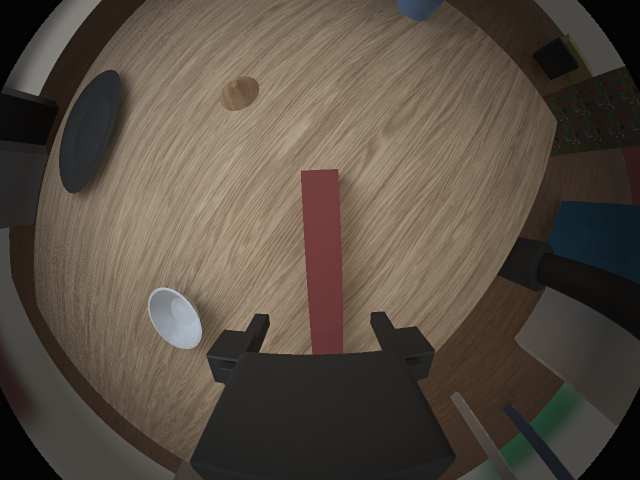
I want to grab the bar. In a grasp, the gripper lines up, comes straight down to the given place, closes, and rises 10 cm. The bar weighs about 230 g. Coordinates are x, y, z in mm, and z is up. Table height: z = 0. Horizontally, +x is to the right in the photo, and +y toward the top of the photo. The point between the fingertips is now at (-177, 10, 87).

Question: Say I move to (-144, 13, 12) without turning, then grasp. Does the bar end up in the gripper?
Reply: No.

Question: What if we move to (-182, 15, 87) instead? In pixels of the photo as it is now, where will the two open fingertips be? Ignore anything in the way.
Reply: (263, 313) and (364, 312)

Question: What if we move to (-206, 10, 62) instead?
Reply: (245, 304) and (332, 305)

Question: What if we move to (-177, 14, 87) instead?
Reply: (269, 315) and (370, 313)

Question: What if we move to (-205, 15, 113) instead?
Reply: (226, 326) and (339, 329)

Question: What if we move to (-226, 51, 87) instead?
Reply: (209, 268) and (309, 269)

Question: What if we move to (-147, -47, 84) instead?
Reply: (308, 370) and (393, 364)

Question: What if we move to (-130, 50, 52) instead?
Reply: (327, 261) and (411, 259)

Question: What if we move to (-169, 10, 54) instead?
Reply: (285, 303) and (370, 300)
